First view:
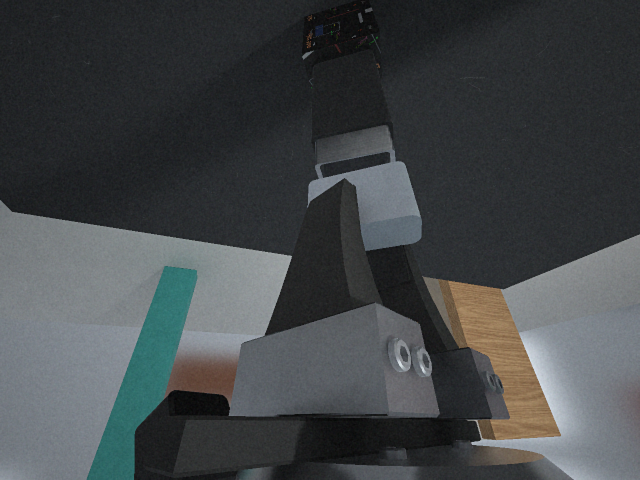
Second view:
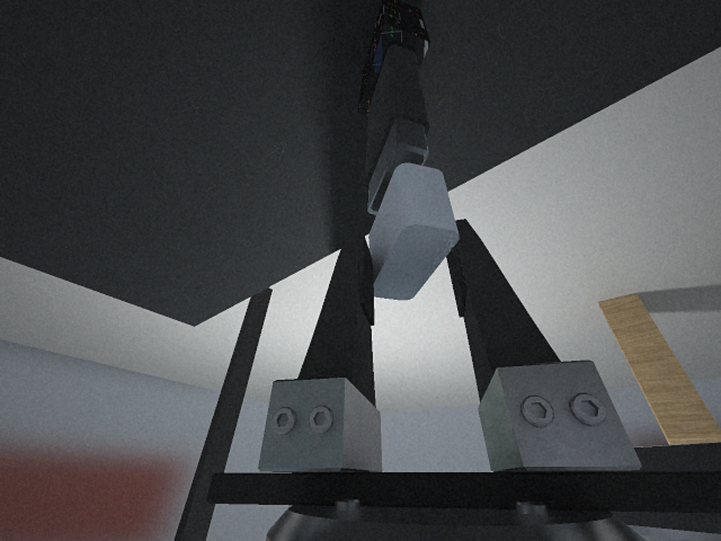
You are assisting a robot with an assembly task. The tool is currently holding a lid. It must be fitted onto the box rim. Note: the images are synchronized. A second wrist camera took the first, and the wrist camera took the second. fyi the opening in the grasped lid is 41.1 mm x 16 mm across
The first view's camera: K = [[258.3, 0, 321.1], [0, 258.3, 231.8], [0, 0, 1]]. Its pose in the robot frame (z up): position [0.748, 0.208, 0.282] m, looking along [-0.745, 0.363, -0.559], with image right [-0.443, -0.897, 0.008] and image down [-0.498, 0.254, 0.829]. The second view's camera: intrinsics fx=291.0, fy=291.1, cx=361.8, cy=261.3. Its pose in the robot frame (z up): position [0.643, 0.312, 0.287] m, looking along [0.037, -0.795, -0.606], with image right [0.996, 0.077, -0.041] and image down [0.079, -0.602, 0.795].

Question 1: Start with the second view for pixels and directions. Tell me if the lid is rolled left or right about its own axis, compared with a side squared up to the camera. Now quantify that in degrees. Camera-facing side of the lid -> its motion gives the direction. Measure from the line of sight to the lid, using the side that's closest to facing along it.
25 degrees right
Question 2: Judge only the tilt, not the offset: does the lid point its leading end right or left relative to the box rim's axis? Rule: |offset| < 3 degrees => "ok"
ok
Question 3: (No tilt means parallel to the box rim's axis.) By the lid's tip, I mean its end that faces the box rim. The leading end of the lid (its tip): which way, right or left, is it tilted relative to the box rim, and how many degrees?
Left, 2°
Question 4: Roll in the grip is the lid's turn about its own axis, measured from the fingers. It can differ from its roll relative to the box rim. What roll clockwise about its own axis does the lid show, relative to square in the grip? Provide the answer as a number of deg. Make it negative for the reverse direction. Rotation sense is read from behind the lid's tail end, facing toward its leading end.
+27
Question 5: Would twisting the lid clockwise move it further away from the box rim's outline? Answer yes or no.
No
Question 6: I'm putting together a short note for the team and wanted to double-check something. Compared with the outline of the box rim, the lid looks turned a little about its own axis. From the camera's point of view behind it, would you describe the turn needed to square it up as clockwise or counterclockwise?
Clockwise
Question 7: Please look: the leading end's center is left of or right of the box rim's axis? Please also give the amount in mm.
2.2 mm right
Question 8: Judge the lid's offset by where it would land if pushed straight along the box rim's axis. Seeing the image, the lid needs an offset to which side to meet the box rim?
The left
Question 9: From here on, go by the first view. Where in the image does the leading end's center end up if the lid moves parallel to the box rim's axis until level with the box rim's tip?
[354, 164]
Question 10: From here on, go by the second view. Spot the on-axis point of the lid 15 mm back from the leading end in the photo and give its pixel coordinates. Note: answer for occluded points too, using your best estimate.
[405, 237]
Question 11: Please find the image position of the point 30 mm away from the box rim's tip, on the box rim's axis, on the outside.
[397, 235]
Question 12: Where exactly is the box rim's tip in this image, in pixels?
[395, 185]
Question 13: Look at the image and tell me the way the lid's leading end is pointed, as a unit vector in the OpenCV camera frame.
[0.00, -0.80, 0.59]
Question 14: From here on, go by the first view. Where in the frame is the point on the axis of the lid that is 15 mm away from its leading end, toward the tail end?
[360, 210]
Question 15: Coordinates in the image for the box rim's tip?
[355, 167]
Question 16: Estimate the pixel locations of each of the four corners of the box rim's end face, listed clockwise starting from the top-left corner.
[313, 164], [395, 148], [395, 170], [320, 184]
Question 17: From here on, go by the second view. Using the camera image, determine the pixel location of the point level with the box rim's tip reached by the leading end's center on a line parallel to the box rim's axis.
[400, 186]
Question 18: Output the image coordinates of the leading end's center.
[401, 209]
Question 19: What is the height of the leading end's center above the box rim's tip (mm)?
14.7
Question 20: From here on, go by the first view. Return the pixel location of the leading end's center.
[357, 185]
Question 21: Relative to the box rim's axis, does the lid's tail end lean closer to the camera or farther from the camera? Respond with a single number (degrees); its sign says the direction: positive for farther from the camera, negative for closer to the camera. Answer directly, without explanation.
-3
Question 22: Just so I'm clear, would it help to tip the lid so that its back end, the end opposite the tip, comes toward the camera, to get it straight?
No
